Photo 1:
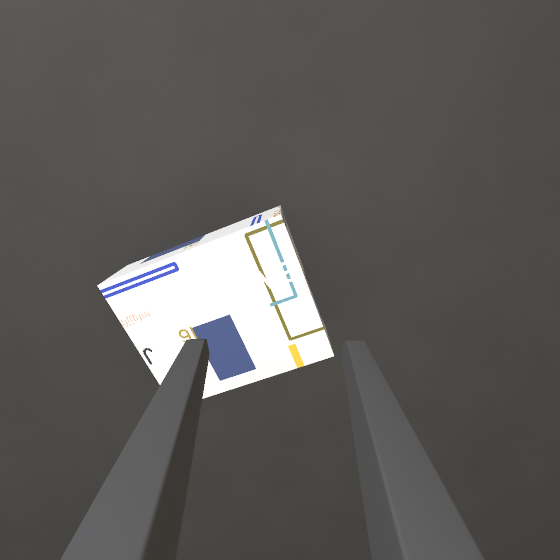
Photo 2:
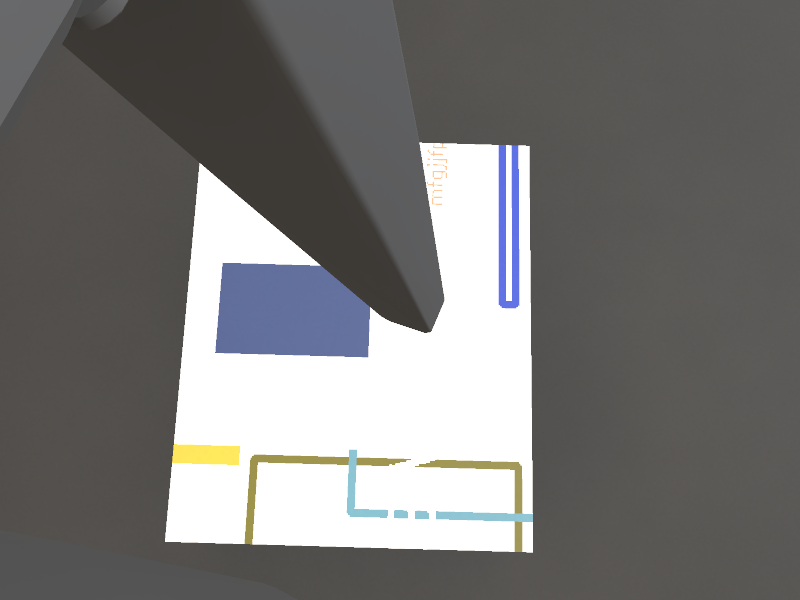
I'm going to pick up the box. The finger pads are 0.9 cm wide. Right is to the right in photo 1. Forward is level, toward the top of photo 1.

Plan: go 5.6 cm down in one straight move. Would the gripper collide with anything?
Yes.
